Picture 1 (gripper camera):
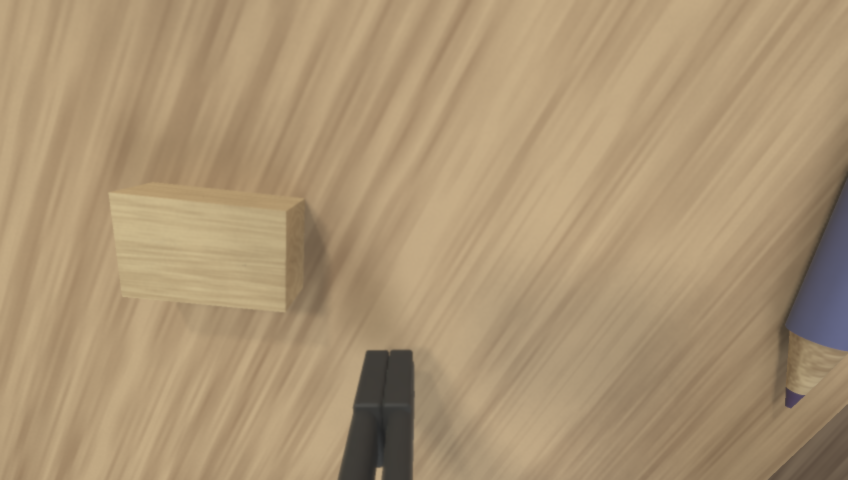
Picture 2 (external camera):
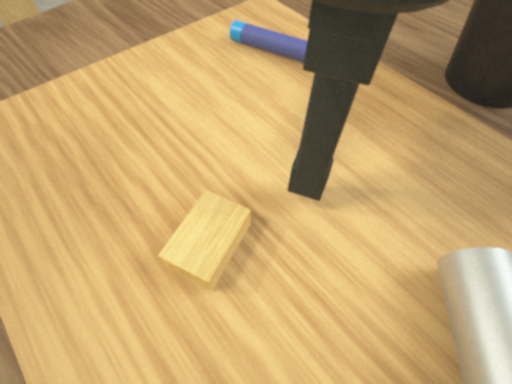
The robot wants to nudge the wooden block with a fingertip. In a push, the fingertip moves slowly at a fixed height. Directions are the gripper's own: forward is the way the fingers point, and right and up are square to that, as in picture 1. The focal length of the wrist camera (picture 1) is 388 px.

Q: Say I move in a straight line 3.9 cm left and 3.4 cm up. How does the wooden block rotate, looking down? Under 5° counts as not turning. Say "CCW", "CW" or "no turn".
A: no turn

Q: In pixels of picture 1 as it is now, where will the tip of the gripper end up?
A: (245, 272)

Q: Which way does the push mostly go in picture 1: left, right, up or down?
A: left

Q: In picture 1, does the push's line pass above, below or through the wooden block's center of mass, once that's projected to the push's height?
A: Through it

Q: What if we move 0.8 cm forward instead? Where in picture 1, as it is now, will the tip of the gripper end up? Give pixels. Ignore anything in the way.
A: (392, 360)
